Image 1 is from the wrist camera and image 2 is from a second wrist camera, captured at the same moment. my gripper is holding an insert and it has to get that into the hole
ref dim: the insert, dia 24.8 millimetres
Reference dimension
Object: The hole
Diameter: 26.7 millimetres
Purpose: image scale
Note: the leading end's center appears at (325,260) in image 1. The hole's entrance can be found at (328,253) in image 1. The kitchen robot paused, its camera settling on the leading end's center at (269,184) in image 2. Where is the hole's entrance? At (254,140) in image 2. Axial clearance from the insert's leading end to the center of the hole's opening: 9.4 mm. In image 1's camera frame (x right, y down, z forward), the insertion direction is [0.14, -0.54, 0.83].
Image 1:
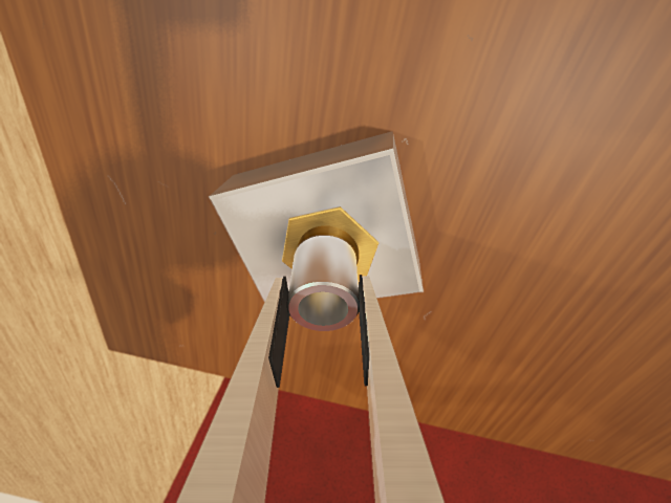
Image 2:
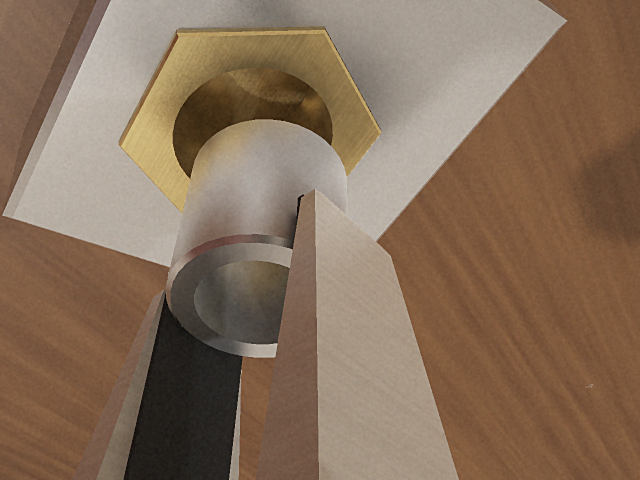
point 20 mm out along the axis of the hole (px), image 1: (319,282)
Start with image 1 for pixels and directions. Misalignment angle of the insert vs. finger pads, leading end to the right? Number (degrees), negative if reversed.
0
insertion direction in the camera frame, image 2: [-0.17, -0.68, 0.71]
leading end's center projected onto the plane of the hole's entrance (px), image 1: (328,248)
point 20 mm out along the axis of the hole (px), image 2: (266,217)
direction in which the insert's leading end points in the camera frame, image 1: [0.00, -0.63, 0.78]
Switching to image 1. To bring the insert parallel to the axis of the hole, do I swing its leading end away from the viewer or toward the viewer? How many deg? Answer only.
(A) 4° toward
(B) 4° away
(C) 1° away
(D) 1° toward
B
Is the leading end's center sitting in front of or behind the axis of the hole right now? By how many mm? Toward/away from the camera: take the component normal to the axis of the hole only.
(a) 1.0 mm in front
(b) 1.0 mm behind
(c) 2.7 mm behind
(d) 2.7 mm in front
d
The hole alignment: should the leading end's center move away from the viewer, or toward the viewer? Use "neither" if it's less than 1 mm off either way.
away
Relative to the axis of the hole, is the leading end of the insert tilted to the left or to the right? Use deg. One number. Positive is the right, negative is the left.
-9
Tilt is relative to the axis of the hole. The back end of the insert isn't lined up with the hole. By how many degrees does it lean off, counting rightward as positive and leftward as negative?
+9°
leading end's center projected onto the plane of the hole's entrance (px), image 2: (263,150)
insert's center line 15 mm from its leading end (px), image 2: (263,250)
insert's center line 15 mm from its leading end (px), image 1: (324,287)
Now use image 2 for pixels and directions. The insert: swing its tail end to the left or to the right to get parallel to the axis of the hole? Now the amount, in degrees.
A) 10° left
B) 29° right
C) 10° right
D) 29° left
C
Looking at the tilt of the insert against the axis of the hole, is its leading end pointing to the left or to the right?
right
